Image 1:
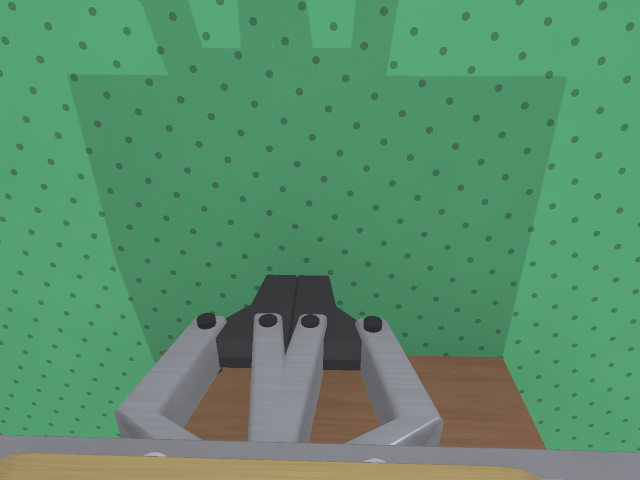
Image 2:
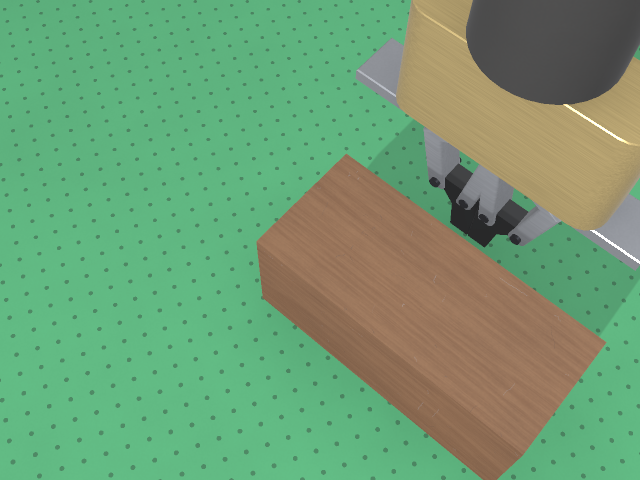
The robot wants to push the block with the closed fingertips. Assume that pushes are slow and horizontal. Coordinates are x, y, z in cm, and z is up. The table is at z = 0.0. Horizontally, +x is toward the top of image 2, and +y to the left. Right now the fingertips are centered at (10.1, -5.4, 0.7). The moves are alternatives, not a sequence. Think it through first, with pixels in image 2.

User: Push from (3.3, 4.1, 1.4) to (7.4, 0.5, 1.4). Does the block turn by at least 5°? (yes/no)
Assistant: Center of mass: (417, 317)
Path: (246, 373) to (338, 277)
Looking along the push, its line passes 3.8 cm left of the center of mass.
Pushing on the left turns it clockwise.
Answer: yes

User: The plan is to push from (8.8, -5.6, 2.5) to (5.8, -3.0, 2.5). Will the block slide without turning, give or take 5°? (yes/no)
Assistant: Center of mass: (417, 317)
Path: (489, 236) to (431, 302)
The line of the push goes through the center of mass.
That leaves almost no lever to turn it.
Answer: yes

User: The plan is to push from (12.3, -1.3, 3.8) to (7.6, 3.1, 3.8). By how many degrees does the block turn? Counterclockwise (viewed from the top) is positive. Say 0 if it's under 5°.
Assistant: Center of mass: (417, 317)
Path: (384, 144) to (275, 244)
Looking along the push, its line passes 5.7 cm right of the center of mass.
Pushing on the right turns it counterclockwise.
Answer: 36
